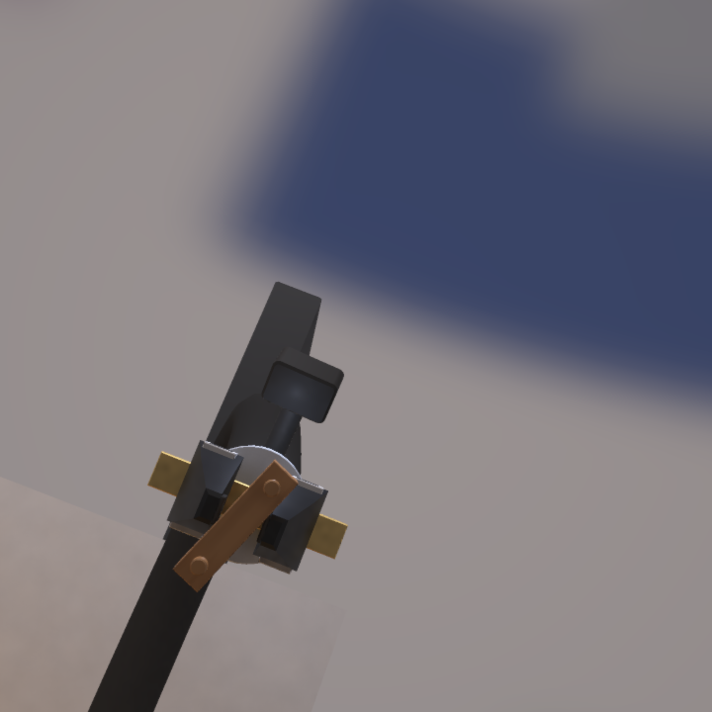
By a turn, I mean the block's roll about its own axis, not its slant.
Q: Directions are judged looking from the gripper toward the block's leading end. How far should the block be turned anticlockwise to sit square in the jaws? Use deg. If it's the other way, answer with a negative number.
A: -21
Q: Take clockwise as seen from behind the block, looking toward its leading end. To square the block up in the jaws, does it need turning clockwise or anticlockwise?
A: Clockwise
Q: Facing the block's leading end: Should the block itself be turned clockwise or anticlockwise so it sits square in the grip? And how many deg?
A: 21° anticlockwise
